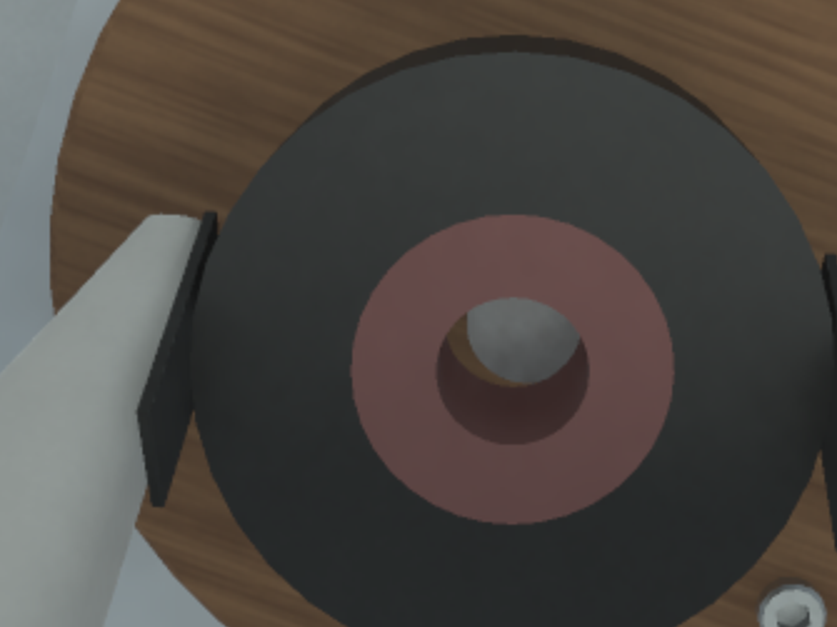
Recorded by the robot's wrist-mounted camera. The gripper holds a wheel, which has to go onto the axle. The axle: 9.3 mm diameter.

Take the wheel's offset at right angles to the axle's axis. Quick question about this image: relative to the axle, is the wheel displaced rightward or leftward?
It's displaced leftward.

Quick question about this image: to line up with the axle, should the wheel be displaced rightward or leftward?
It should be displaced rightward.

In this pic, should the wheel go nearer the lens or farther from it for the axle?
Farther

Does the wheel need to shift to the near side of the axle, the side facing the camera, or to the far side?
far

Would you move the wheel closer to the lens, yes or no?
No
